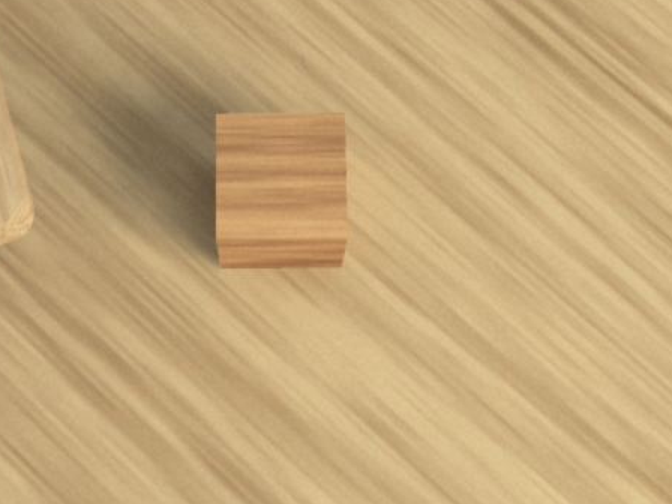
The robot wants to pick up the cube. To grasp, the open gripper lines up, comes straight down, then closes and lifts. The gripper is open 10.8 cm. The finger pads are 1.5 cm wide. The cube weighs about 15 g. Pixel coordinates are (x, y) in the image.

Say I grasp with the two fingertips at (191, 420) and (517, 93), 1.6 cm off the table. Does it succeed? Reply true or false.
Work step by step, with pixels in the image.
Way in: clear.
The fingers overlap it by 1.3 cm from their tips.
They meet a corner or a slope.
That's too steep for friction to hold.
Answer: false
